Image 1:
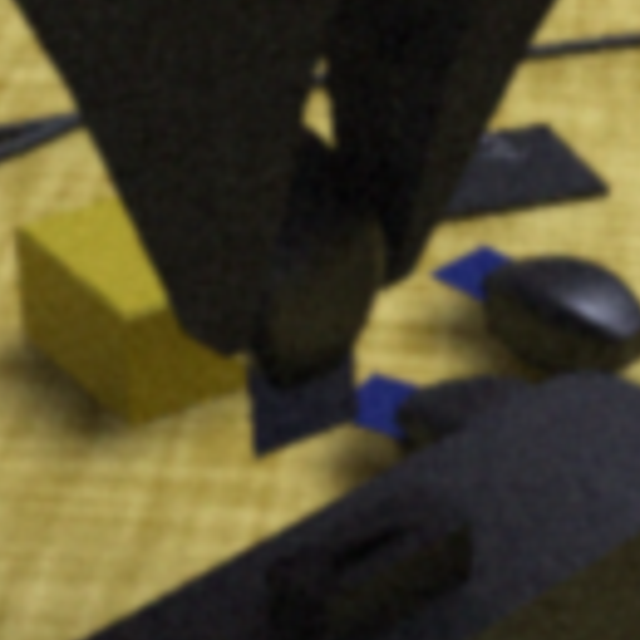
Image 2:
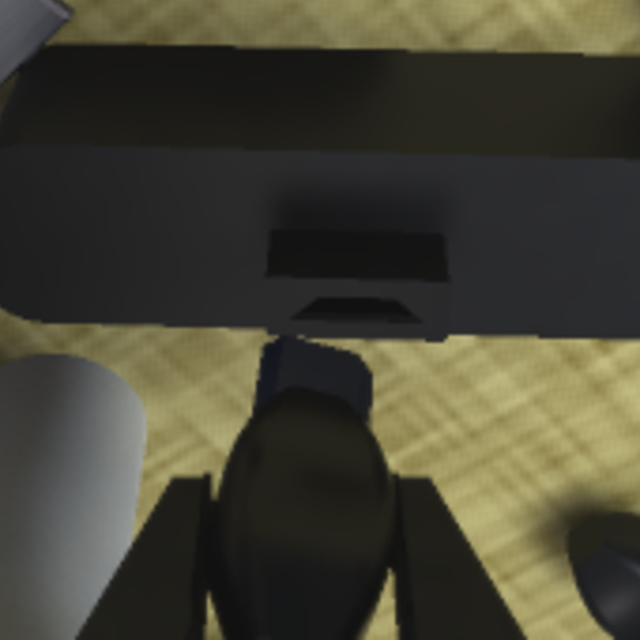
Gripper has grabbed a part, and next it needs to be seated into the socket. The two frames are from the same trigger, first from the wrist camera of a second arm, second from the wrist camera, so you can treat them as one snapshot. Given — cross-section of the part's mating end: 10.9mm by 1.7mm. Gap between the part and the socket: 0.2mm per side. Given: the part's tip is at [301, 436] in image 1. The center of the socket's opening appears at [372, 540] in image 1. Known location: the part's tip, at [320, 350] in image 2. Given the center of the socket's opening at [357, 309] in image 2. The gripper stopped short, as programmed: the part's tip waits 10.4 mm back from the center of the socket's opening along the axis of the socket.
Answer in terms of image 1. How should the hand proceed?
Swing the part's rear end 3° right, pivoting on its tip. Twist it 13° counterclockwise, as seen from its rear end. Shift the part 6 mm right and 1 mm closer to the camera. Then guide it straight in.
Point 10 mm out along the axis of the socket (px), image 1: [373, 448]
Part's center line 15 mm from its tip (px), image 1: [290, 289]
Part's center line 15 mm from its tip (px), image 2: [305, 493]
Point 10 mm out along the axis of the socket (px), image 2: [357, 389]
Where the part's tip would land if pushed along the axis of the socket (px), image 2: [322, 269]
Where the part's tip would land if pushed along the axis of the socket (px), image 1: [302, 533]

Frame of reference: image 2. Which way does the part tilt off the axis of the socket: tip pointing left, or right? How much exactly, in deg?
3° right

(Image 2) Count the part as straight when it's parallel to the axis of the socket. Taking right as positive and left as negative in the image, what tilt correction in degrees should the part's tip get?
-3°
